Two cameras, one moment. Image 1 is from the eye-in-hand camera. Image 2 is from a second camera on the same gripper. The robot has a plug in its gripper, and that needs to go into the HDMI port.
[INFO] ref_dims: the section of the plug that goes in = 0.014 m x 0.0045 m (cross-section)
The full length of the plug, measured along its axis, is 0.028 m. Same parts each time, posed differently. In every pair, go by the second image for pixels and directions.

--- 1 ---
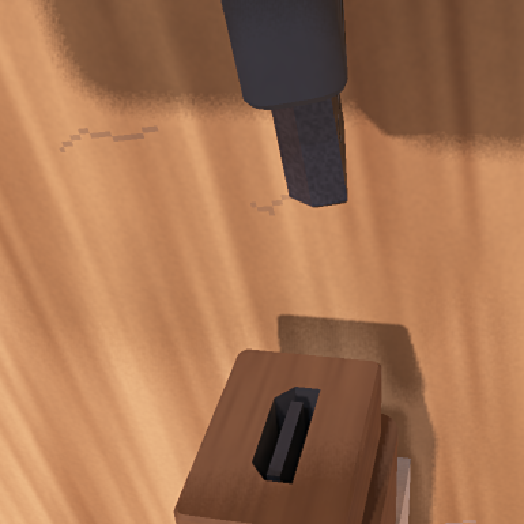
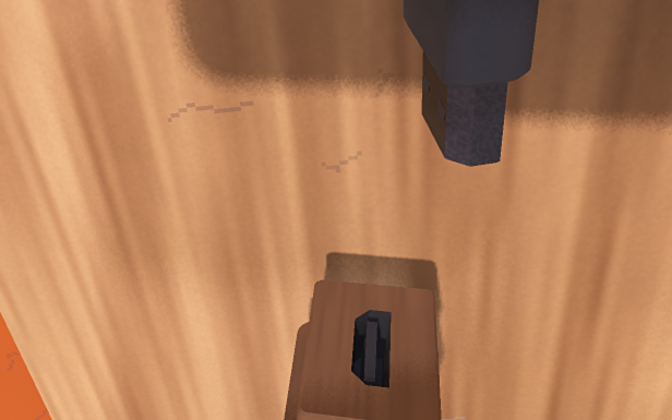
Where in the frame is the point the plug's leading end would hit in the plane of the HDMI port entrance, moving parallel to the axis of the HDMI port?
(409, 350)
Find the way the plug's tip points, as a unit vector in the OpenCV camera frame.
[0.17, 0.75, 0.64]
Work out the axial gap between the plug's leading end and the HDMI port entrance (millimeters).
30.4 mm

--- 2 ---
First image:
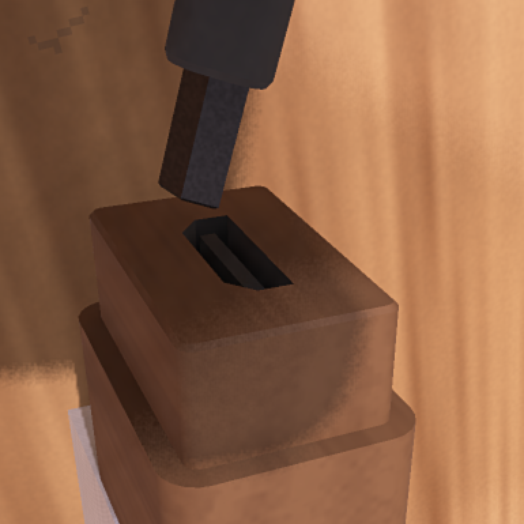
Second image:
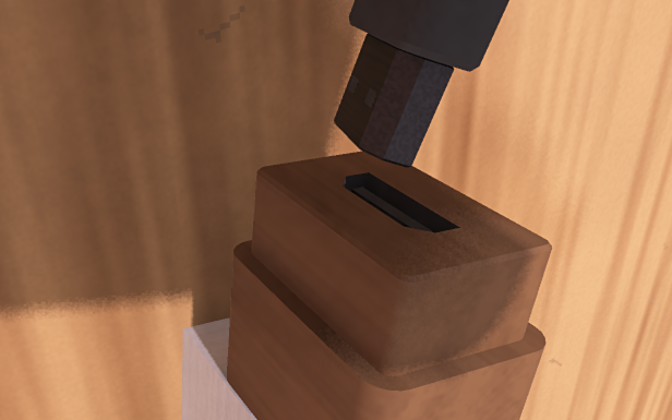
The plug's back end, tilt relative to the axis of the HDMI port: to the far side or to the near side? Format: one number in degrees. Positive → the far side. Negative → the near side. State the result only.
10.0
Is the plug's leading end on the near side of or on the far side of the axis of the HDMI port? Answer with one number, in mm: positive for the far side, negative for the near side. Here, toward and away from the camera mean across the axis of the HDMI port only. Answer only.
1.0
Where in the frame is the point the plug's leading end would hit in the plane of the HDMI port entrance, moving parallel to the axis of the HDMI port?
(357, 193)
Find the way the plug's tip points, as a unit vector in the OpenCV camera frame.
[-0.28, 0.85, 0.44]
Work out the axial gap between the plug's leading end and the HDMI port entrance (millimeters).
5.3 mm

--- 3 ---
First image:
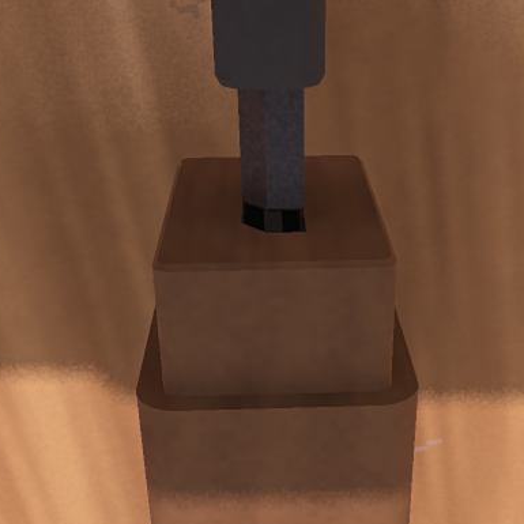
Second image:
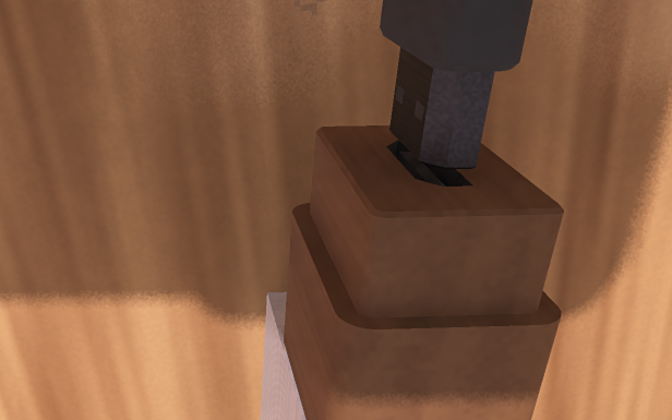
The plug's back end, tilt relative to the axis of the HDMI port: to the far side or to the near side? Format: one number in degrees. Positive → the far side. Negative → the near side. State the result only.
0.0
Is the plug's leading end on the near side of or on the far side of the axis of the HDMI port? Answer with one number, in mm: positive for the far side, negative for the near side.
0.0
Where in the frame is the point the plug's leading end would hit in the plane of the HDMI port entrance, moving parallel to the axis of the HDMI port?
(423, 161)
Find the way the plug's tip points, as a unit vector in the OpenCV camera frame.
[0.00, 0.86, 0.51]
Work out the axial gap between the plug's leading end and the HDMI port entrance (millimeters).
1.5 mm

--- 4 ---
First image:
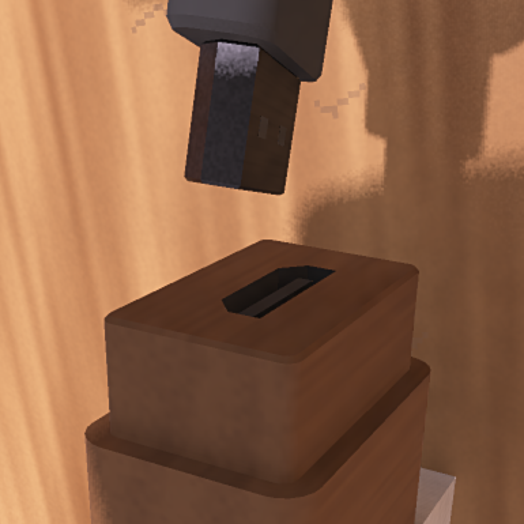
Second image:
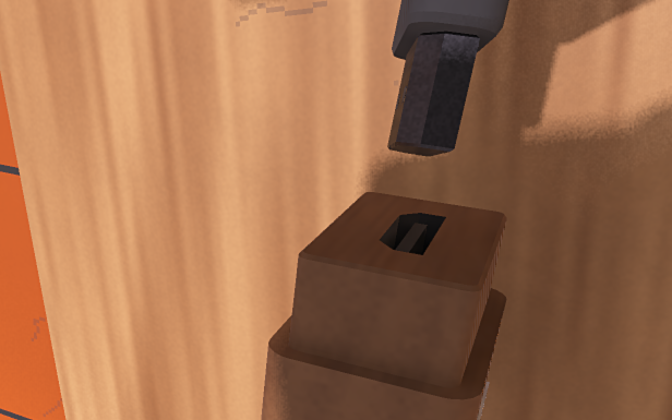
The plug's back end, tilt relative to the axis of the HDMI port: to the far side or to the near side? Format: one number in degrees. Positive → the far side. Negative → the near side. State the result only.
14.4
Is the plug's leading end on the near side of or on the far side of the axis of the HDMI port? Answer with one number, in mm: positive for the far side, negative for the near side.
-7.1
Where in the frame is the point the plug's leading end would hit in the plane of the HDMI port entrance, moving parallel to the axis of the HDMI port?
(398, 251)
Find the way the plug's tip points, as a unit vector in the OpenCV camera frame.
[-0.16, 0.96, 0.22]
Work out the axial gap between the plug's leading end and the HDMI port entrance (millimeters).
9.6 mm
